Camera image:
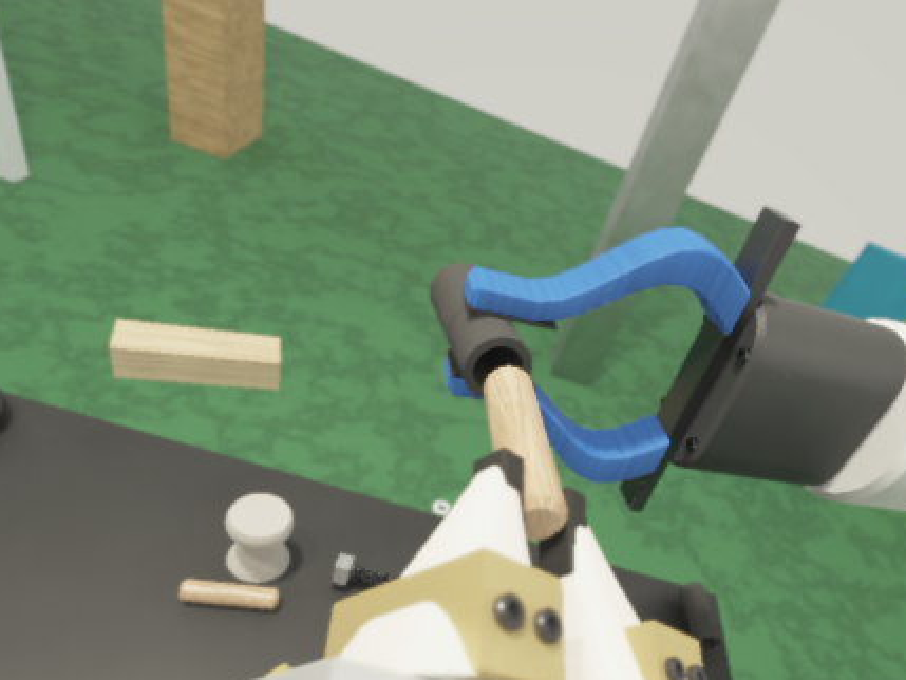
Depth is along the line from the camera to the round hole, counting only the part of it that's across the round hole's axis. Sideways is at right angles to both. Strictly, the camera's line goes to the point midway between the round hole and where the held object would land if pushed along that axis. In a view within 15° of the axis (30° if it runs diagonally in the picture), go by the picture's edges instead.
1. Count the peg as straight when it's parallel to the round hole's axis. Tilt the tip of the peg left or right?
Left
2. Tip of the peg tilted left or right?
Right
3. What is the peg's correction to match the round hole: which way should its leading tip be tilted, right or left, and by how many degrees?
Left, 8 degrees
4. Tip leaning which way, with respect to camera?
Away from the camera.
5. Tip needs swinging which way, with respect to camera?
Toward the camera.
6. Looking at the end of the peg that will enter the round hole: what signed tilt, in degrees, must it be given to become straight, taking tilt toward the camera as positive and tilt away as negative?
5°
